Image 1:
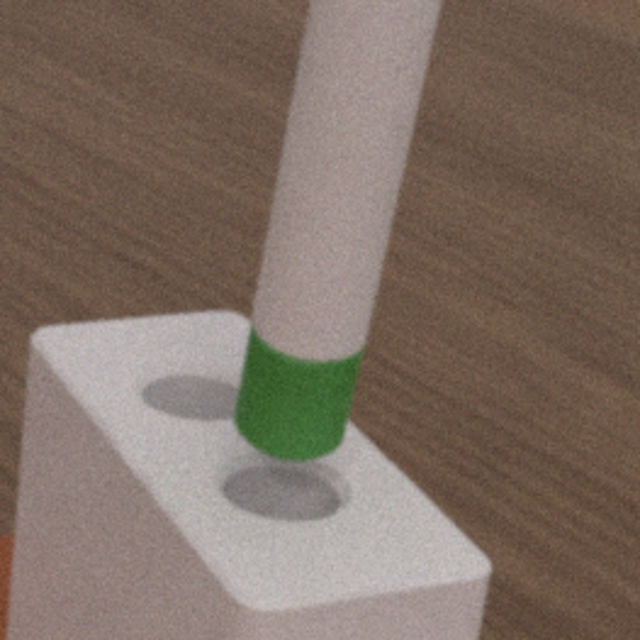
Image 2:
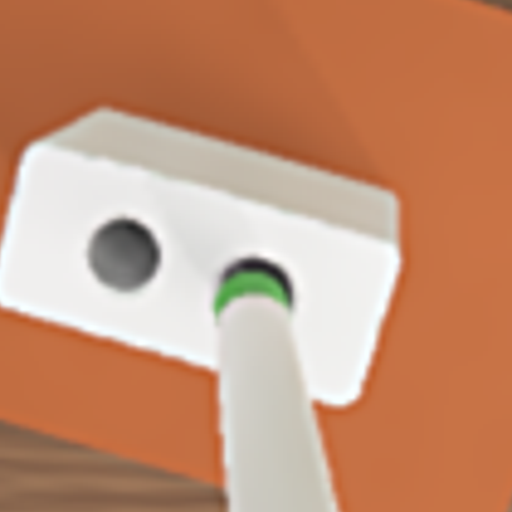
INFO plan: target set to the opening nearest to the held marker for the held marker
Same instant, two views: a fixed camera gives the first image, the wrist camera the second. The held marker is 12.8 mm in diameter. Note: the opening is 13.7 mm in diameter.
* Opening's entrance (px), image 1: [282, 485]
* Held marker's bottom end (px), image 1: [287, 432]
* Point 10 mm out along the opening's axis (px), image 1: [293, 408]
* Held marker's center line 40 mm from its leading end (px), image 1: [350, 124]
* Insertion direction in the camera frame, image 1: [-0.11, 0.91, 0.40]
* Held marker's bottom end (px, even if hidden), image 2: [249, 306]
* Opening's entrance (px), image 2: [253, 295]
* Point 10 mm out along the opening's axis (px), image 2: [248, 308]
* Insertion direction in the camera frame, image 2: [0.14, -0.35, 0.93]
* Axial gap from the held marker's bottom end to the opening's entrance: 7 mm
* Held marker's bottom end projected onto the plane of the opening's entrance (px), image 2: [253, 297]
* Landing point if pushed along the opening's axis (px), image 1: [280, 486]
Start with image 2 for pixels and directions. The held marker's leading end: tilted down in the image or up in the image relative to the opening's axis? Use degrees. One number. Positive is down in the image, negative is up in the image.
-3.7
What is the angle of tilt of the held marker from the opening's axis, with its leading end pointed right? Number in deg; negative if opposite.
-8.1
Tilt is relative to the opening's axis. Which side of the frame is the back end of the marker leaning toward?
Right
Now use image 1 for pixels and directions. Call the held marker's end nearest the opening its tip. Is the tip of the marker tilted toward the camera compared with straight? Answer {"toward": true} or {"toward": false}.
{"toward": false}
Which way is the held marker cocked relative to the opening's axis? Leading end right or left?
Left
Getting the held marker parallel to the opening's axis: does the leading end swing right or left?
Right
